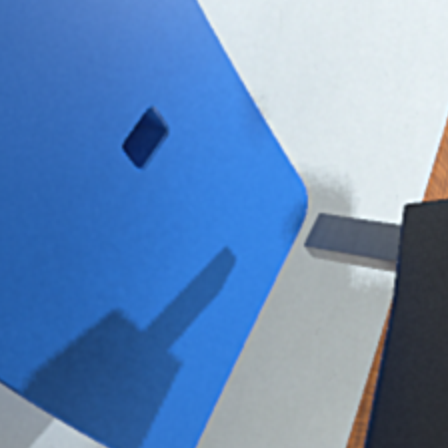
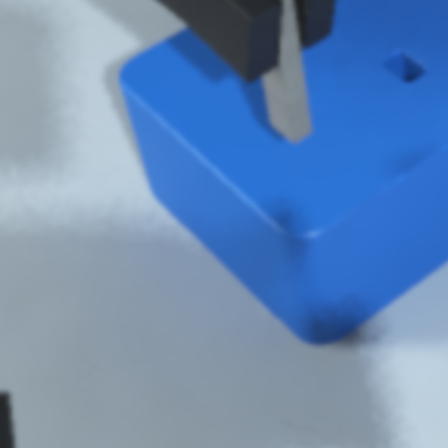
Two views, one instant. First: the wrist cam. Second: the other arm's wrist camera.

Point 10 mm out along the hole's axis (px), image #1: (185, 144)
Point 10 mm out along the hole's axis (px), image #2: (402, 34)
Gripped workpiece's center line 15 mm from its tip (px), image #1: (379, 245)
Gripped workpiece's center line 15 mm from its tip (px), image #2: (283, 76)

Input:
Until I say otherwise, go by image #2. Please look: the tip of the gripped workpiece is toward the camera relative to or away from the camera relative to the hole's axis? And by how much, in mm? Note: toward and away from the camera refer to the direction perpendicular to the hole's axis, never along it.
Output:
Toward, 30.4 mm
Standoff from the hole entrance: 14.0 mm
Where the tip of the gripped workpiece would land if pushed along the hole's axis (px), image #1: (263, 225)
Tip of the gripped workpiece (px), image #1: (316, 234)

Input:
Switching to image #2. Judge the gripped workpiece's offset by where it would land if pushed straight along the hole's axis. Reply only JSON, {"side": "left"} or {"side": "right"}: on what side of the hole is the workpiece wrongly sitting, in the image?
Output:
{"side": "left"}

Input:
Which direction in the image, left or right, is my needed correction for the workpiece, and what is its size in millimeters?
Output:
Right, 26.7 mm
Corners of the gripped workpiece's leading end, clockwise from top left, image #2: (269, 123), (289, 111), (313, 131), (294, 144)
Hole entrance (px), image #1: (146, 138)
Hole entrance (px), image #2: (404, 66)
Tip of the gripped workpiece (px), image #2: (291, 127)

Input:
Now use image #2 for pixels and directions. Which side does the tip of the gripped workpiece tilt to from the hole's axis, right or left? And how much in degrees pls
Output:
0 degrees
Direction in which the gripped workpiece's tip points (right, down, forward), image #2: [0.04, 0.68, 0.73]
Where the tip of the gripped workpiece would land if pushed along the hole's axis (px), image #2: (298, 171)
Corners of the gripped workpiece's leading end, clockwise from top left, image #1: (319, 210), (329, 225), (313, 258), (303, 245)

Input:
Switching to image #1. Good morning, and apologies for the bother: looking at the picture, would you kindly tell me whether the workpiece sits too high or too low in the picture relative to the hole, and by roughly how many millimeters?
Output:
Too low, by 12.5 mm

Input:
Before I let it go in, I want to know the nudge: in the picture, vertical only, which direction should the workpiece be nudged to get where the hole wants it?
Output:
Up
